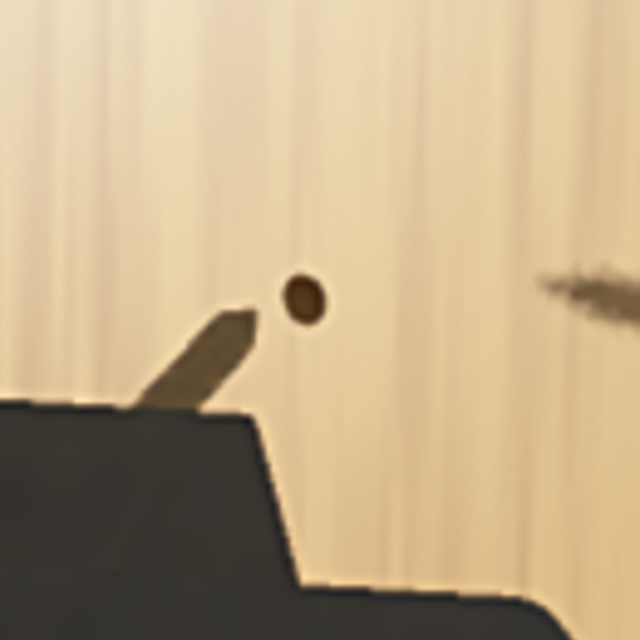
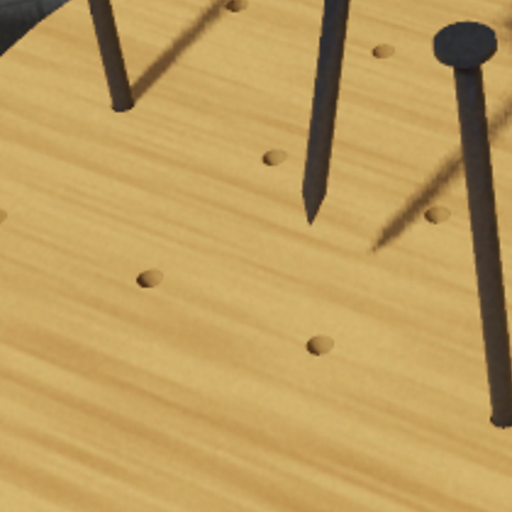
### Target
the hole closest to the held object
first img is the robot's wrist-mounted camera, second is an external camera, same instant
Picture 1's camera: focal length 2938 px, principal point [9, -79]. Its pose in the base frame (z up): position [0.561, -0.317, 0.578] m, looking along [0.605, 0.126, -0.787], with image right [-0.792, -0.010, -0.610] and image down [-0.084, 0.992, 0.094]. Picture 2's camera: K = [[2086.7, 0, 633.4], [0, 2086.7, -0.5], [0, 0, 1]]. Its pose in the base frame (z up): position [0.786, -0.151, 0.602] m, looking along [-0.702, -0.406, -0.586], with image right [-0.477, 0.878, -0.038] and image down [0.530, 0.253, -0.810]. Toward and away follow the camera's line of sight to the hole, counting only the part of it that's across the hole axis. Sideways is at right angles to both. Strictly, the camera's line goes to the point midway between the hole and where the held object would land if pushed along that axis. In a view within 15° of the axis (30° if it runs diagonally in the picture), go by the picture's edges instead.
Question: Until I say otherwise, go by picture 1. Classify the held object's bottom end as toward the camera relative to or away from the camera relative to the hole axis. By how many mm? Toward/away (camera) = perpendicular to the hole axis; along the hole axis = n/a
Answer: 6 mm toward

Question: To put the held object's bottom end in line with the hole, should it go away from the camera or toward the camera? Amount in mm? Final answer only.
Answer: 6 mm away

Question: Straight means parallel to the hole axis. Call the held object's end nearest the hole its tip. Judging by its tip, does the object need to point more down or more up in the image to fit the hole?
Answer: down

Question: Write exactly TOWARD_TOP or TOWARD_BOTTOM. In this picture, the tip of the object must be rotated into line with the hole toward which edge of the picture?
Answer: TOWARD_BOTTOM

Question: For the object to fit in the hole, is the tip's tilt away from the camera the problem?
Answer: Yes

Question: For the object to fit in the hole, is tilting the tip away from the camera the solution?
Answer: No

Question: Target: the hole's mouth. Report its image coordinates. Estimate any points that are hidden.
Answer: [304, 299]

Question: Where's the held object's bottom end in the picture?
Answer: [254, 311]

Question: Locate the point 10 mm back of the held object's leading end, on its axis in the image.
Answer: [200, 369]

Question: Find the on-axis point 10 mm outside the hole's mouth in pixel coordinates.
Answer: [213, 333]

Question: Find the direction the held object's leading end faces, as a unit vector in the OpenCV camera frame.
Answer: [0.36, -0.19, 0.91]

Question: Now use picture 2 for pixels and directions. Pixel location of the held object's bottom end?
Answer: [310, 224]

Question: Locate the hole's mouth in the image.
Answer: [320, 345]

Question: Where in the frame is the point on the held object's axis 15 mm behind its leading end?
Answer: [324, 109]

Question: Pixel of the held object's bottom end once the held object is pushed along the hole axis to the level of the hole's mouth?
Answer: [324, 309]

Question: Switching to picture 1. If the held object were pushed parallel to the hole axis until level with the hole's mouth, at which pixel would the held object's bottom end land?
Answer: [377, 266]
